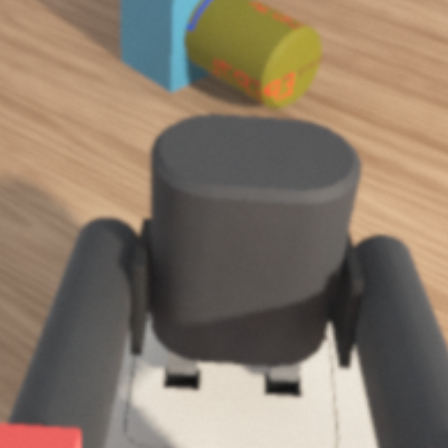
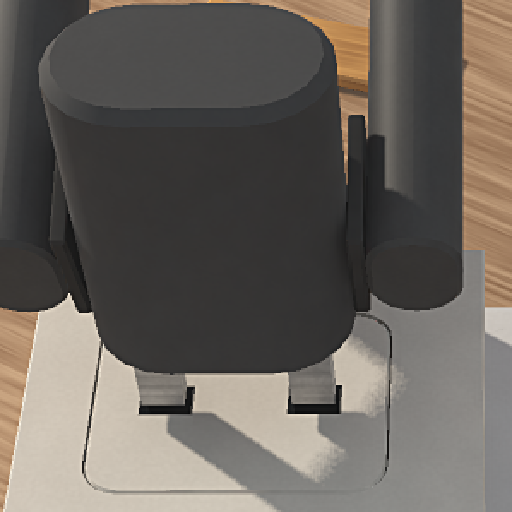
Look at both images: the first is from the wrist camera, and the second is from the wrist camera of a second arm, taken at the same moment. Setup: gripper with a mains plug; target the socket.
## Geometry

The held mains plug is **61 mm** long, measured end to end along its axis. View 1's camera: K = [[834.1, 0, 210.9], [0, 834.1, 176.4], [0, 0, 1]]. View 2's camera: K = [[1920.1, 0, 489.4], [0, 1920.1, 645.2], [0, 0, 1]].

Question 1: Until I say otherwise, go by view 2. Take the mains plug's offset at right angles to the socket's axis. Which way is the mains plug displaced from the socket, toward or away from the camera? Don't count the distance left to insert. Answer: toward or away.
toward
